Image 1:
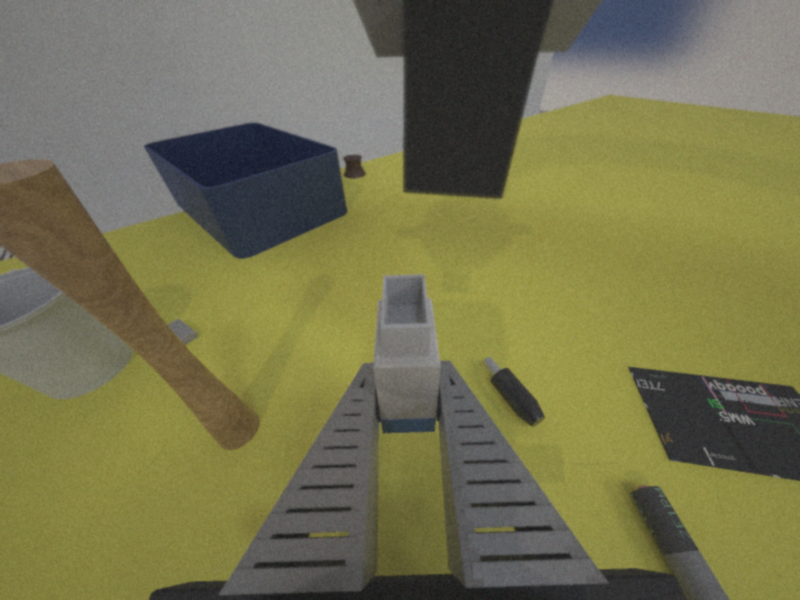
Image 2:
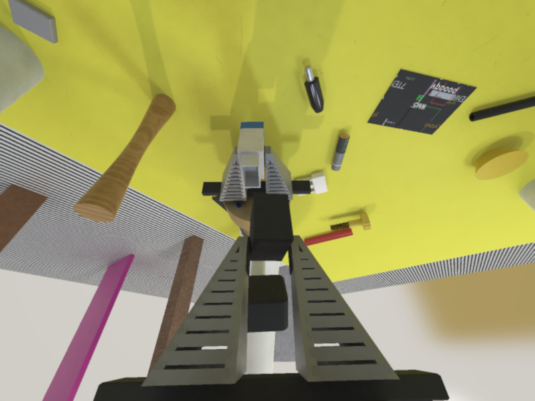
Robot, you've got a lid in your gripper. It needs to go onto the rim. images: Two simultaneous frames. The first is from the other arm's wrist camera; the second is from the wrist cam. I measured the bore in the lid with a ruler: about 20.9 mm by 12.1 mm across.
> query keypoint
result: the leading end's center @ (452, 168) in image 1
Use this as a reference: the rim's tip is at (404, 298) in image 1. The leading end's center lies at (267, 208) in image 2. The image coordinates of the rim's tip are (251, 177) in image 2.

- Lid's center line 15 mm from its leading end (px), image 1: (464, 75)
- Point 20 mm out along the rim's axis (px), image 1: (402, 226)
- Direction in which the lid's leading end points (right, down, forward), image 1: [-0.01, 0.72, 0.70]
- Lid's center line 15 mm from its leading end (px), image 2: (268, 233)
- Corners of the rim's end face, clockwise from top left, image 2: (240, 165), (258, 165), (260, 187), (243, 188)
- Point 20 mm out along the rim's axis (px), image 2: (249, 200)
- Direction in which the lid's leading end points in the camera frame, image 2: [-0.05, -0.80, 0.60]
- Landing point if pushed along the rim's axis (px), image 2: (266, 170)
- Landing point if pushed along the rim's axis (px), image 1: (443, 284)

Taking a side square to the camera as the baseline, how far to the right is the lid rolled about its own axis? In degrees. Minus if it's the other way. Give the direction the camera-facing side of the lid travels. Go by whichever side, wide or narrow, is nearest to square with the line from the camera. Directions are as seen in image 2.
10

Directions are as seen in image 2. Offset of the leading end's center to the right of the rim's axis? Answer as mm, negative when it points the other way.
10.1

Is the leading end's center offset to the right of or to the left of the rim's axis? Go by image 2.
Right

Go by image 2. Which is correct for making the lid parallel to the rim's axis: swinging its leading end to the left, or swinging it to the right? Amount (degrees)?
2° right

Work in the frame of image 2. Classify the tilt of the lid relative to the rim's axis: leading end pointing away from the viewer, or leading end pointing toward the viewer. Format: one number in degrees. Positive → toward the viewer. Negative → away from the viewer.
3

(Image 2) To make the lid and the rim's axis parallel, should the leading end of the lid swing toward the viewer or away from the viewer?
Away

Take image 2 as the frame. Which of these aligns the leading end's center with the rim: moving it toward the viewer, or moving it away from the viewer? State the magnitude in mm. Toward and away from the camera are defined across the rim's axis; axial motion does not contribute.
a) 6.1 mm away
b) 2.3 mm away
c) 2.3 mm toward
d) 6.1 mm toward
a

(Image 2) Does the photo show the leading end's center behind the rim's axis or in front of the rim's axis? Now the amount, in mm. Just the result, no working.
6.1 mm in front

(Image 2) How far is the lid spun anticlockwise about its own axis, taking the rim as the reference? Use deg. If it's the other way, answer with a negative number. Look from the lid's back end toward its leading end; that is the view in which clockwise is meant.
-9

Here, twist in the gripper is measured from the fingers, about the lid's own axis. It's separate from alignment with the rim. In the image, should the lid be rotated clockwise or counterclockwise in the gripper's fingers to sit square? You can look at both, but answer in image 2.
counterclockwise

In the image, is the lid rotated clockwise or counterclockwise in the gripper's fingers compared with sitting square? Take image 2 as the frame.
clockwise
